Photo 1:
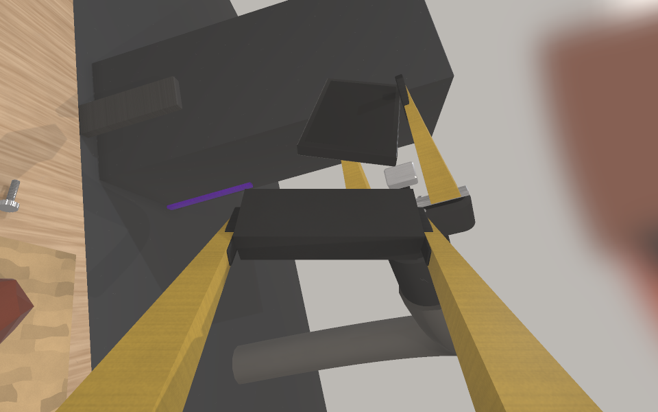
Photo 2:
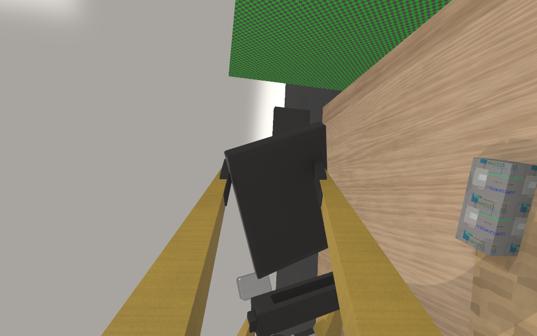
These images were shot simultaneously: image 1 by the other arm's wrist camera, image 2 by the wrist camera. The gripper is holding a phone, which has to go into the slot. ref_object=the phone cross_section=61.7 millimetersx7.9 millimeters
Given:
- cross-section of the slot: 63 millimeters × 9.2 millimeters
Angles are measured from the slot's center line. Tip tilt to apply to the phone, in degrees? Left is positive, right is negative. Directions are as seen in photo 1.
-10.0°

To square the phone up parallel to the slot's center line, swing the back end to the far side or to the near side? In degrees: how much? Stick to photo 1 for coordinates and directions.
near side, 3.9°

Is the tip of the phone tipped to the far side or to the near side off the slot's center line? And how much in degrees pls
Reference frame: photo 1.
near side, 3.9°

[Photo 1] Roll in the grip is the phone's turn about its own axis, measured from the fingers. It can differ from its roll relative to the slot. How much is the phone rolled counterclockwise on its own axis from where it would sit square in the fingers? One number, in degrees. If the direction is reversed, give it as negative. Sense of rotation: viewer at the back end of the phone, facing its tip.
23.6

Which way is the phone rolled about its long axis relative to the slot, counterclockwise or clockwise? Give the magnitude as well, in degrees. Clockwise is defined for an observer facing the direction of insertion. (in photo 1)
counterclockwise, 0.9°

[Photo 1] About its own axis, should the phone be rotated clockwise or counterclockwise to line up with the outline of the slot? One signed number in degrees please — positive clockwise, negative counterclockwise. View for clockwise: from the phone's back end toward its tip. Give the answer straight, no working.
0.9

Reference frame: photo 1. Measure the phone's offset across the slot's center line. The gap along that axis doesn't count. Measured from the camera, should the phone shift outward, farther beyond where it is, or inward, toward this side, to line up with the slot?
Inward

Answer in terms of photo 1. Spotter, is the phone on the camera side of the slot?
No

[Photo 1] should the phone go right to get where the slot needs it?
no

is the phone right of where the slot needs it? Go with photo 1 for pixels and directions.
yes
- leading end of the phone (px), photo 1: [345, 156]
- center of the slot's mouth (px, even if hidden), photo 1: [318, 200]
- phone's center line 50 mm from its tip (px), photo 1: [355, 117]
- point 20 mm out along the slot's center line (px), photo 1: [319, 174]
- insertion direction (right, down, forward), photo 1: [0.00, 0.72, -0.69]
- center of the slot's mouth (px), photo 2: [305, 288]
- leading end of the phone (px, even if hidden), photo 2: [293, 259]
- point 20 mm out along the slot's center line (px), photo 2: [307, 271]
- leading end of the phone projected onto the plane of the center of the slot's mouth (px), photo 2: [291, 297]
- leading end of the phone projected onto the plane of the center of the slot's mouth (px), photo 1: [348, 204]
